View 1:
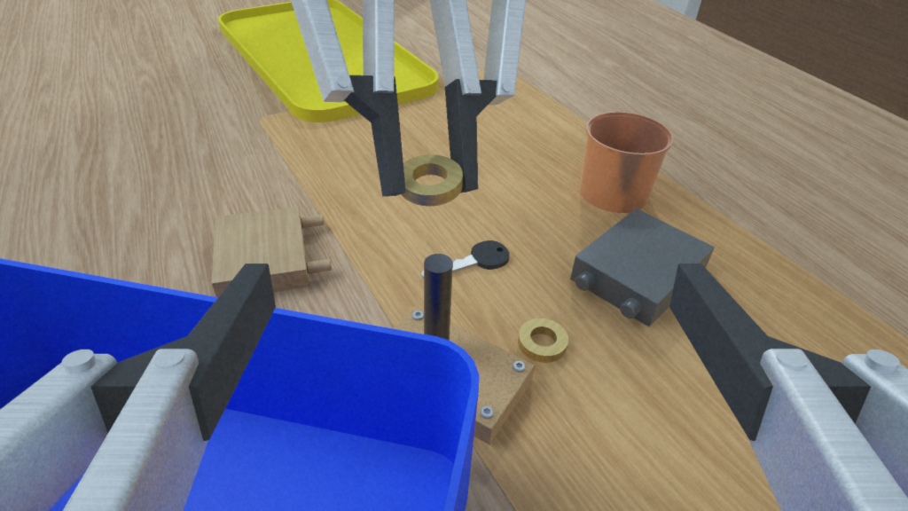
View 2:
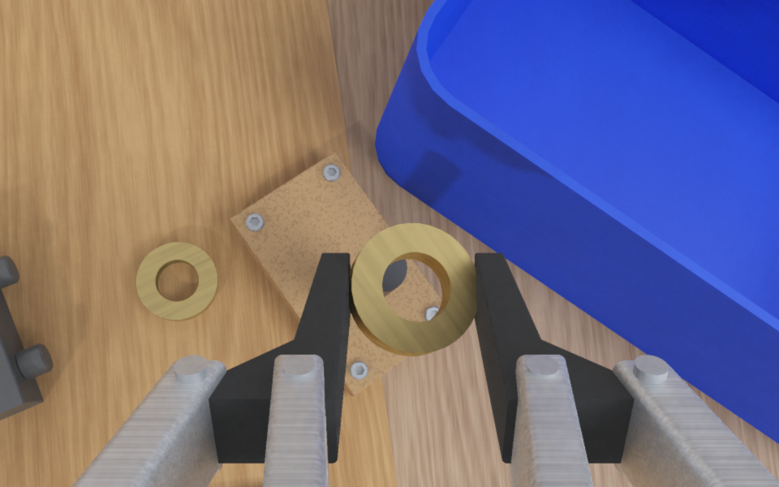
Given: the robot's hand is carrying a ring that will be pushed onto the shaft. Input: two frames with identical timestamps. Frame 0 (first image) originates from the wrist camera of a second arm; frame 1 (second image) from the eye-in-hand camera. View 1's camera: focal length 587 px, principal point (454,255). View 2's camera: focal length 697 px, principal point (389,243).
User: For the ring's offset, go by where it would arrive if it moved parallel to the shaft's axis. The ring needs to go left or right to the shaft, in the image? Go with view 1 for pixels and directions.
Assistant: Right
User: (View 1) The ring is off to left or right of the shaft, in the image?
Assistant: Left
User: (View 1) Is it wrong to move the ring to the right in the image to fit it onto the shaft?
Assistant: No
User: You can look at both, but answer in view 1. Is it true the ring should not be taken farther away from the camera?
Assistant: Yes
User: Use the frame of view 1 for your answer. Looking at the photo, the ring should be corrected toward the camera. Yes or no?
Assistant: Yes
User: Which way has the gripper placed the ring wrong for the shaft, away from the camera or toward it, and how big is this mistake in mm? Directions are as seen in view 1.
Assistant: Away from the camera, 9.2 mm.
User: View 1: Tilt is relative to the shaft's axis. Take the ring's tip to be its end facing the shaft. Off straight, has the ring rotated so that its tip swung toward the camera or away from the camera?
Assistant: Away from the camera
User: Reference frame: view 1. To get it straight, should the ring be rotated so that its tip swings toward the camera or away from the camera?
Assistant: Toward the camera
